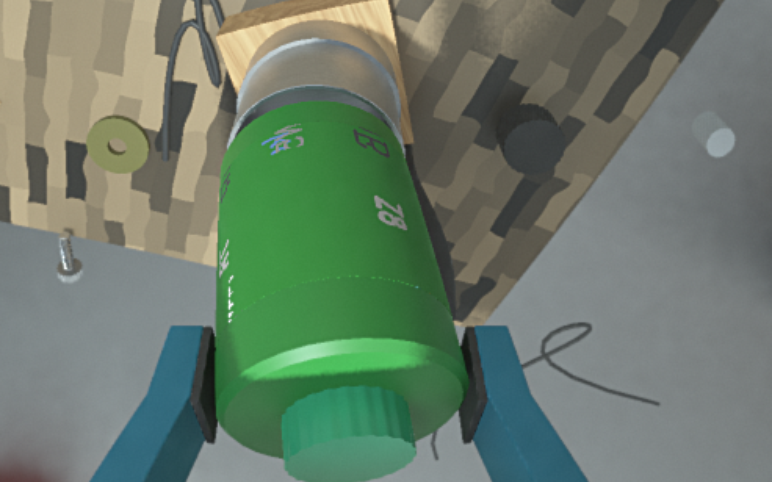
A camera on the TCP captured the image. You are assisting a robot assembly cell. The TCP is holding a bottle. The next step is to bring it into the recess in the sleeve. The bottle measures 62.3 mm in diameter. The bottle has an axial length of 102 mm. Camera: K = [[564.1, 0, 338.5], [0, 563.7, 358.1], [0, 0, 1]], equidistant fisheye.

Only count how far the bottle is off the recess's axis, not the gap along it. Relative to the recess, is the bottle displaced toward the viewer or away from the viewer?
Toward the viewer
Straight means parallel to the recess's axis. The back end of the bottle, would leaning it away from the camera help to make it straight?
No
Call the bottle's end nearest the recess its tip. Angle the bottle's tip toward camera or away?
away
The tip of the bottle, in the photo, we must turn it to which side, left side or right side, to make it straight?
right
